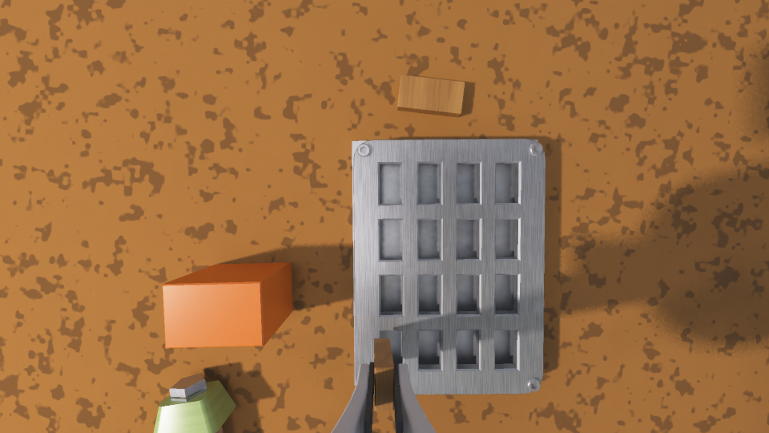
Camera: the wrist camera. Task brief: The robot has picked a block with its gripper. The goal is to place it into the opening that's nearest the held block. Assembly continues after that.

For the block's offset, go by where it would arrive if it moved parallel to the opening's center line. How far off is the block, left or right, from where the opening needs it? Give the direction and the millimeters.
5.1 mm left
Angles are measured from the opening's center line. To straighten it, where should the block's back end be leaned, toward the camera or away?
It should be leaned away from the camera.
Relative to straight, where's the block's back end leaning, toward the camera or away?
It's leaning toward the camera.
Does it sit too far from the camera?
No.
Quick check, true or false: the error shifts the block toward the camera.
True
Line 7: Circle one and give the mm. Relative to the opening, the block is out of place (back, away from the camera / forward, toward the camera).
Forward, toward the camera, 2.4 mm
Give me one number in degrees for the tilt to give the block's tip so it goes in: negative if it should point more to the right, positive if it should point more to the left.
-2°
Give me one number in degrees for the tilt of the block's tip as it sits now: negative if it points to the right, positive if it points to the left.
+2°
